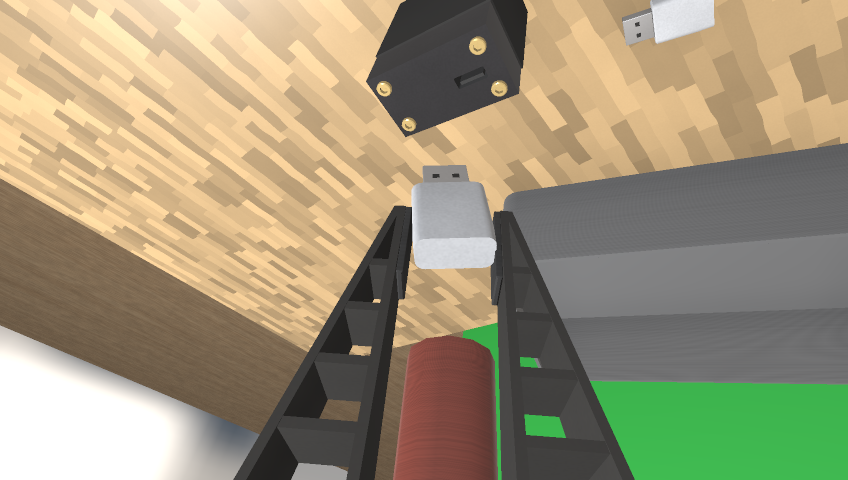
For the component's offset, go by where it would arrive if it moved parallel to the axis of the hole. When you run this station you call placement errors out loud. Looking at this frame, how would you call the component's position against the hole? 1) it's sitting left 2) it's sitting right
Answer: 1
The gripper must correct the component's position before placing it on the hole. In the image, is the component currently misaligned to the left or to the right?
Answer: To the left
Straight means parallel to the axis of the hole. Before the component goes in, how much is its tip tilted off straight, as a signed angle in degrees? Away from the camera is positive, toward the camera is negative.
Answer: +13.2°
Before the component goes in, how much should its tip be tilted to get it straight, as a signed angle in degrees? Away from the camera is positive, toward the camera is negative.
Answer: -13.2°
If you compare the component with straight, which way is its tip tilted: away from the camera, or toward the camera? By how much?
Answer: Away from the camera, 13.2 degrees
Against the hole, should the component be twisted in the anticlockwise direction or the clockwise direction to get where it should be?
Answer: anticlockwise
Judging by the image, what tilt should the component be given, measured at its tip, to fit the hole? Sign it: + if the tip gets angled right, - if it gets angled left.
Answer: 10.7°
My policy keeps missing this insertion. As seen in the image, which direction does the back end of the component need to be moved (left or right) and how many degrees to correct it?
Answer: Left, 10.7 degrees
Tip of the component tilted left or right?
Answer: Left
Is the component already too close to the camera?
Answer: Yes
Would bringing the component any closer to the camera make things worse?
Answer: Yes
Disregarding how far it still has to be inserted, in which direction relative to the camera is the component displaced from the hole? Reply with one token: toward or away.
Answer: toward
